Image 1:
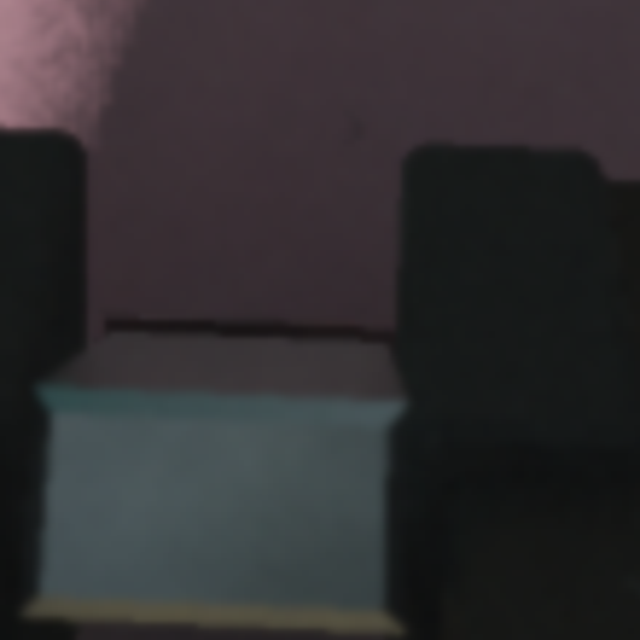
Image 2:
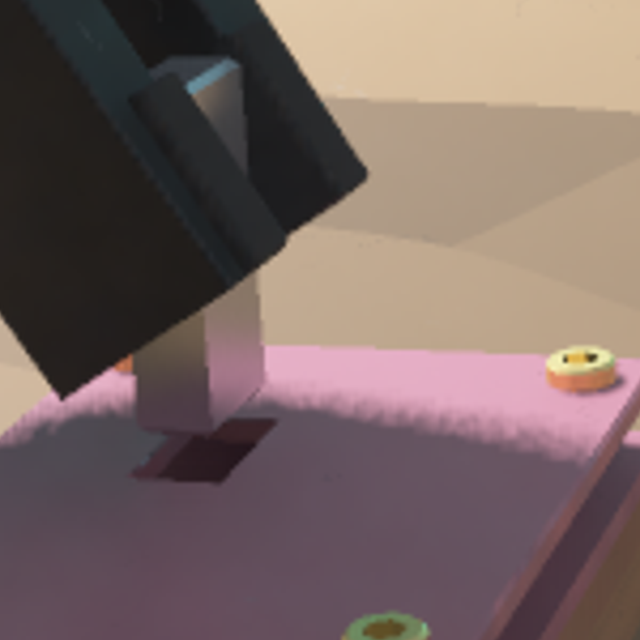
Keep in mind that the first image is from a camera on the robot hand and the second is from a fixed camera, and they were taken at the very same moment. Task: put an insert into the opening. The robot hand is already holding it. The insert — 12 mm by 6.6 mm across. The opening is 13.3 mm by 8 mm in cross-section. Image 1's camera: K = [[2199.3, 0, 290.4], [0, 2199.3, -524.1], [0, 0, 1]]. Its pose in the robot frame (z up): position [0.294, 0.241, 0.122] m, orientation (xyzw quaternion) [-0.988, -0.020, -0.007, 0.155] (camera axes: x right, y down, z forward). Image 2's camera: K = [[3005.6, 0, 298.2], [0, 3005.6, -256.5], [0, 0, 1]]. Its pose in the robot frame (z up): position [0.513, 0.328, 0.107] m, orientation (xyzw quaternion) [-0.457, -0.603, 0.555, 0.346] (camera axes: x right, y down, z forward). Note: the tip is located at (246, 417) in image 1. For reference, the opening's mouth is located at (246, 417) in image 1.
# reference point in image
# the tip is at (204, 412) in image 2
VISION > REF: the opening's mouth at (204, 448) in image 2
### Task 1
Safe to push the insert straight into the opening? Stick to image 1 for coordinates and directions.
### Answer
Yes. It's lined up and straight, so push it straight in.
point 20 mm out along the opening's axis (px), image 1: (246, 474)
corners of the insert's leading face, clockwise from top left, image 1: (129, 348), (368, 357), (365, 488), (121, 477)
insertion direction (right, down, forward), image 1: [-0.02, 0.30, 0.95]
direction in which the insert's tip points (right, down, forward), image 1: [0.01, 0.31, 0.95]
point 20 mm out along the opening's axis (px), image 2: (181, 216)
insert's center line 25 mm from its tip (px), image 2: (178, 117)
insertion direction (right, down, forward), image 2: [0.09, 0.99, 0.14]
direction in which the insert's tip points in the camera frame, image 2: [0.08, 0.99, 0.11]
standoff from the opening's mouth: 3.1 mm
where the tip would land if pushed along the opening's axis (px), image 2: (207, 448)
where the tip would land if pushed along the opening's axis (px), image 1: (246, 410)
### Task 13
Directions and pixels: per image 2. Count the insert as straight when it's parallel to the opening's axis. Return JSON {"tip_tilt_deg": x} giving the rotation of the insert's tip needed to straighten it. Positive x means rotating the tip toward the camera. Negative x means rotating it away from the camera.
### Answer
{"tip_tilt_deg": -2}
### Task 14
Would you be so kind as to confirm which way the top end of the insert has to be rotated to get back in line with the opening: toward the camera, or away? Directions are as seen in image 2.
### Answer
Toward
